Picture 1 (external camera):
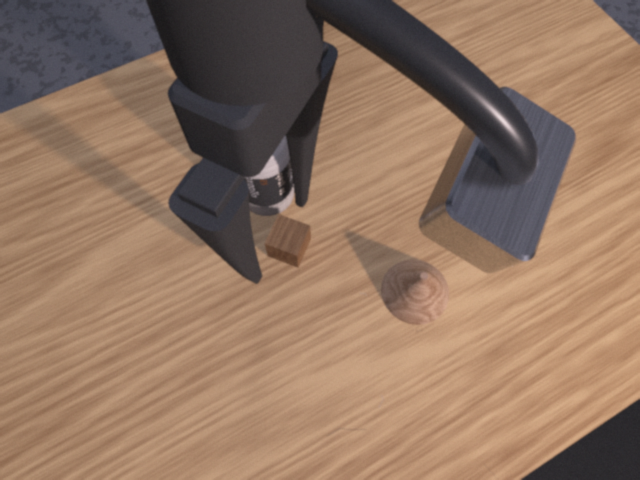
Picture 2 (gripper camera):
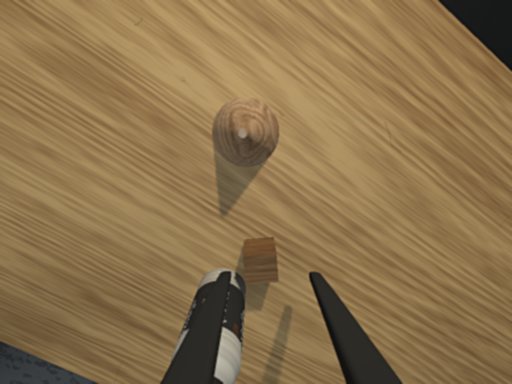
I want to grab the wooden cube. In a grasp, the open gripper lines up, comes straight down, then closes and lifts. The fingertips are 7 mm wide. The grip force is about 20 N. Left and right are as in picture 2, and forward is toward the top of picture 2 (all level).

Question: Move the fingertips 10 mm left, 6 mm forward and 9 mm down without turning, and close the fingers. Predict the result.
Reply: It's held firmly, and lifts cleanly.

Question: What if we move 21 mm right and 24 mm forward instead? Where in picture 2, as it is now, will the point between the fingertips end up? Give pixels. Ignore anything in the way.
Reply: (304, 242)
